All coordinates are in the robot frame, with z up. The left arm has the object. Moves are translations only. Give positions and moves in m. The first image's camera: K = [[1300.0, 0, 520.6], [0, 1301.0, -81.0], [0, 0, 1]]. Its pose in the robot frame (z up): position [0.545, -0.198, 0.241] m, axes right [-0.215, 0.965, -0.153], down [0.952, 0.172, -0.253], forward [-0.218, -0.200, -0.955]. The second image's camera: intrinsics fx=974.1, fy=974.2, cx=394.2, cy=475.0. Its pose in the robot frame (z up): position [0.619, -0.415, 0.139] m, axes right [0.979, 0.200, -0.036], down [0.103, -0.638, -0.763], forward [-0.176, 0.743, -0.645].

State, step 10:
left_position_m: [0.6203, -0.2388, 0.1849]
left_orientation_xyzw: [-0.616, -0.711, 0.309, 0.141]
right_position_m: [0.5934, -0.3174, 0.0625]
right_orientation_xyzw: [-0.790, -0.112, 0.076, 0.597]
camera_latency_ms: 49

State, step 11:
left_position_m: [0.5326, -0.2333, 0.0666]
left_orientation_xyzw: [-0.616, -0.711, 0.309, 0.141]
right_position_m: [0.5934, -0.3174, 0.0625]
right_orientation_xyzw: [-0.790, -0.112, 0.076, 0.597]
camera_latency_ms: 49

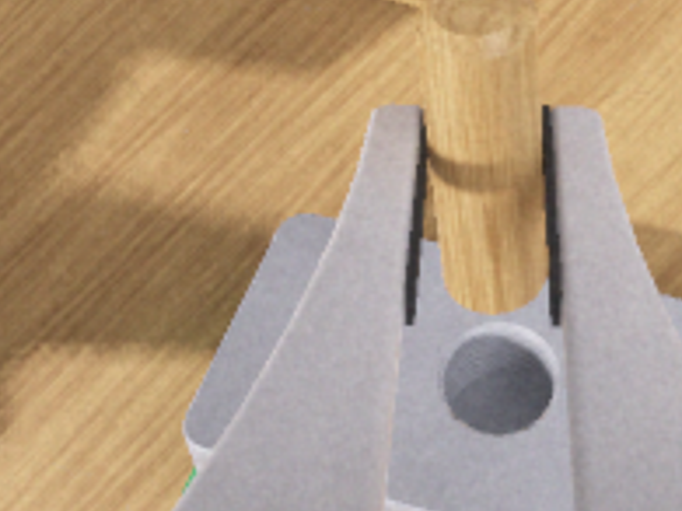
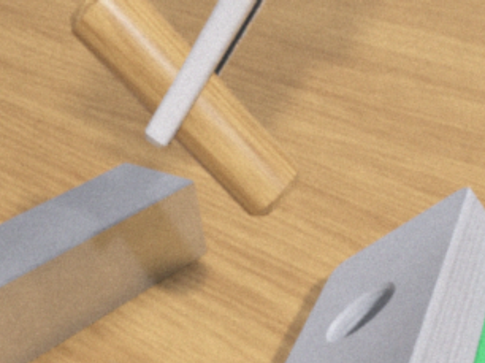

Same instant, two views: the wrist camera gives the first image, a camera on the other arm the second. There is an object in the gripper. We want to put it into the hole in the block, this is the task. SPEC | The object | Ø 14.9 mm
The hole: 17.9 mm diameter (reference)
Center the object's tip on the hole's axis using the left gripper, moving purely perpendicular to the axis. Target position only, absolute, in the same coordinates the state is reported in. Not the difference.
[0.5310, -0.2338, 0.0655]
